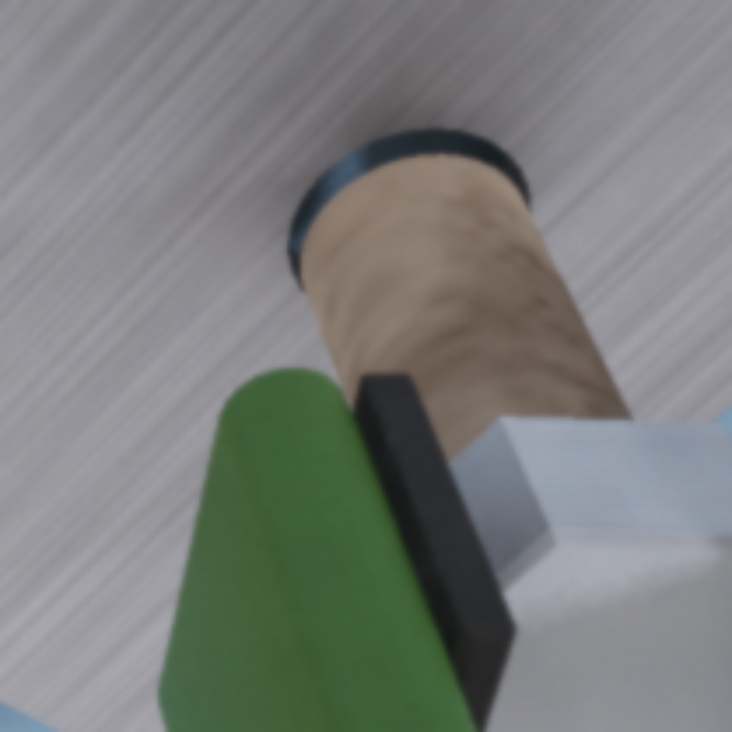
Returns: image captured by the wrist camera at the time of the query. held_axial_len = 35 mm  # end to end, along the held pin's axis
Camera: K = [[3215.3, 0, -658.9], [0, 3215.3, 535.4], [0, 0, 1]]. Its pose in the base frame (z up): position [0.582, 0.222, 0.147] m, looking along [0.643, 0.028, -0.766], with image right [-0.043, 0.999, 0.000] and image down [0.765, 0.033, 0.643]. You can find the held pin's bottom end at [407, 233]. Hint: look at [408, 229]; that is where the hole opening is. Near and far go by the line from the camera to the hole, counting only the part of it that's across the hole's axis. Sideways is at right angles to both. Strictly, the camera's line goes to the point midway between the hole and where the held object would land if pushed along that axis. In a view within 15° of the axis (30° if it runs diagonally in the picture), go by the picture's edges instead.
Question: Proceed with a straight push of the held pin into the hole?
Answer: Yes. It's lined up and straight, so slide it straight in.

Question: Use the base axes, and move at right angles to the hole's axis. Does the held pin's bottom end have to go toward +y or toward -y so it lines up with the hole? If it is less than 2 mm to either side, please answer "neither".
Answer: neither

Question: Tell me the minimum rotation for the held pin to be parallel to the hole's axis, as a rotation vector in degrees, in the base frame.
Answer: [0, 0, 0]

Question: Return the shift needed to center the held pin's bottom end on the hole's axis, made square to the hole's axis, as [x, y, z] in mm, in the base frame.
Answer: [-0.1, 0.1, 0.0]

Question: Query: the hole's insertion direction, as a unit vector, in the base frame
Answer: [0.00, 0.00, -1.00]

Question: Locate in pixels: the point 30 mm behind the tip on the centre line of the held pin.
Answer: [577, 615]

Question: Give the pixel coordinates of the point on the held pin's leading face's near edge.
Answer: [380, 172]

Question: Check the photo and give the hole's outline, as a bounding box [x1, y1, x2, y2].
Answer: [288, 128, 530, 325]

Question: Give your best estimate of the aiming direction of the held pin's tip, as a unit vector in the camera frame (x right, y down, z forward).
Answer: [0.00, -0.64, 0.77]

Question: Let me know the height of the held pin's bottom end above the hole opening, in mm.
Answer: 0 mm

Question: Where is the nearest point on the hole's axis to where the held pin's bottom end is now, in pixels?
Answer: [409, 231]

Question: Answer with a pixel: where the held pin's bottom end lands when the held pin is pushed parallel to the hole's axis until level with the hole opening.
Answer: [406, 231]
